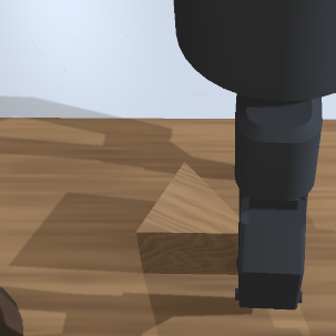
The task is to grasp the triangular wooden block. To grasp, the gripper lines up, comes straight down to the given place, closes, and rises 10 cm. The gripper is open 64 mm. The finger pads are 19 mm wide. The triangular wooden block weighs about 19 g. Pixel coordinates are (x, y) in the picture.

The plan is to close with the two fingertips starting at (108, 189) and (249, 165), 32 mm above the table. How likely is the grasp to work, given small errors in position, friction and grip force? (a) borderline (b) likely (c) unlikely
a
